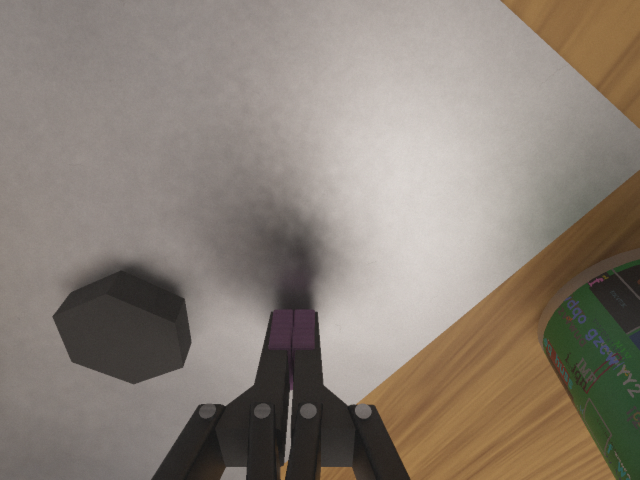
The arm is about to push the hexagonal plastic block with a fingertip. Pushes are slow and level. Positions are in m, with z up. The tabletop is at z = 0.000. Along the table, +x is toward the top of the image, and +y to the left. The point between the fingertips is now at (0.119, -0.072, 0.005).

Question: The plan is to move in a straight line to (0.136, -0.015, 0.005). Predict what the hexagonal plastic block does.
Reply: It slides, and turns counterclockwise by about 25° (seen from above).
